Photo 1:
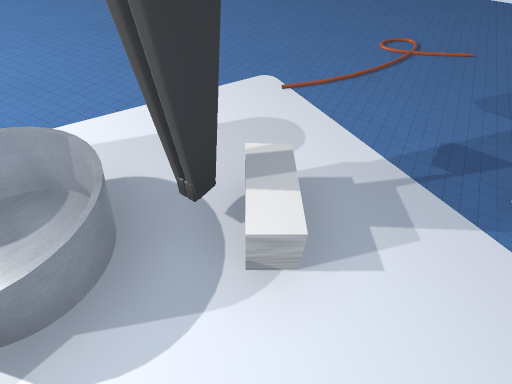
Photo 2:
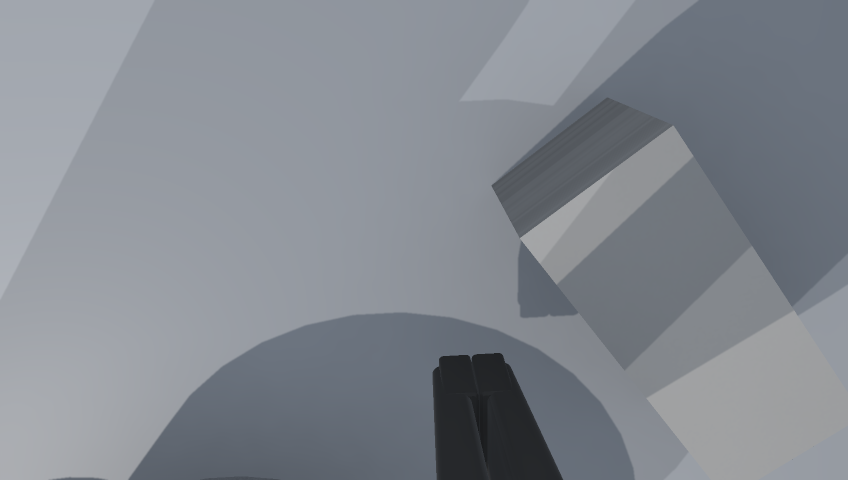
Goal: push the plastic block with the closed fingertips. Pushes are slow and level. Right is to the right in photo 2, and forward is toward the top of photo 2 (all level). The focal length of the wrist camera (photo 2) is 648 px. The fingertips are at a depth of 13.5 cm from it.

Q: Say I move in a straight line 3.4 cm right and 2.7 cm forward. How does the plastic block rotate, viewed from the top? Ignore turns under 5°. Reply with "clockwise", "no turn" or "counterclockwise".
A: clockwise

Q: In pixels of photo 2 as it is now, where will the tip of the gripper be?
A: [649, 270]

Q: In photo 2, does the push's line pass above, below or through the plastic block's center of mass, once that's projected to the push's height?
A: Above it

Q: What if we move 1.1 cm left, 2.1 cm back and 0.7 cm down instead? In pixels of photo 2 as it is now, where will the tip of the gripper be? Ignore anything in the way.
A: [418, 458]
